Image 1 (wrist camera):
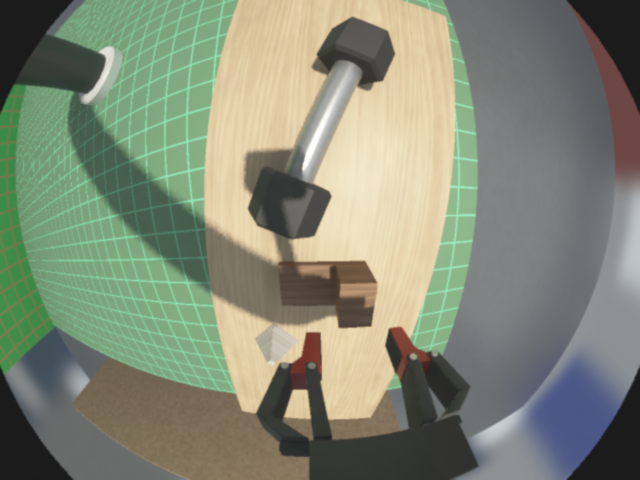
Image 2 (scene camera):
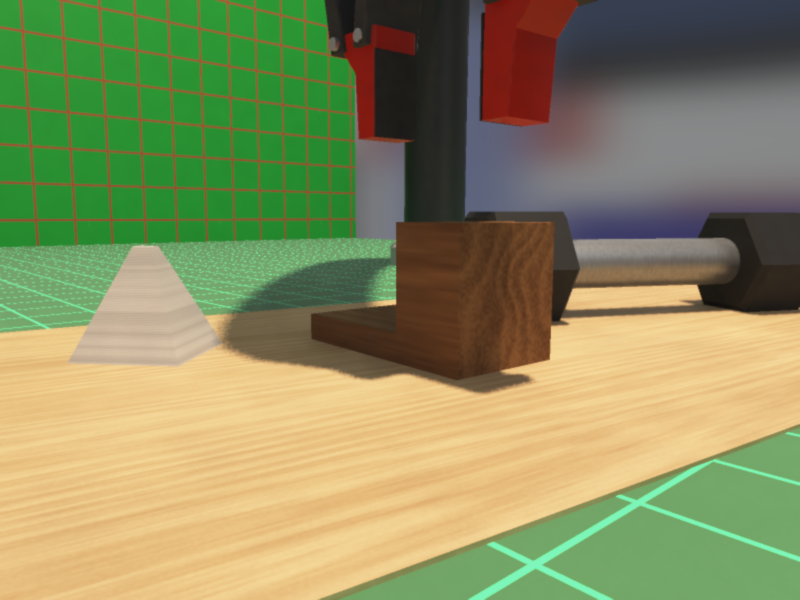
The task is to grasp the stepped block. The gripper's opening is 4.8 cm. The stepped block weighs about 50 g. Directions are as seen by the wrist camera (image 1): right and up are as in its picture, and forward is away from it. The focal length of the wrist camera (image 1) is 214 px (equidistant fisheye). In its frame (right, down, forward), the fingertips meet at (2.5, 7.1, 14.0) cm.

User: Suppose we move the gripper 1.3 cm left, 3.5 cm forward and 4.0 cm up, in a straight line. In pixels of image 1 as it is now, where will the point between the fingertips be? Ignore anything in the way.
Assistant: (333, 277)

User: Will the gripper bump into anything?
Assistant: Yes.

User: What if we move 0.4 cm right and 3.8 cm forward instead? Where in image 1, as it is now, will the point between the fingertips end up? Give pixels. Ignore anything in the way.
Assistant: (353, 320)

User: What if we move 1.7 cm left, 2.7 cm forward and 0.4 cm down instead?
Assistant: (328, 330)

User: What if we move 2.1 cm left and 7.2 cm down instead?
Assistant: (323, 410)

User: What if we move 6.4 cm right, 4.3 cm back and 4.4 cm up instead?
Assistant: (476, 287)

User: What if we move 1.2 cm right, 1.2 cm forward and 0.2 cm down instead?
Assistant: (367, 334)

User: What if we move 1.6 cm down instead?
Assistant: (353, 358)

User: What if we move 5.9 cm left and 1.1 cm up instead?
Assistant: (270, 325)

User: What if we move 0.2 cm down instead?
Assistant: (354, 342)
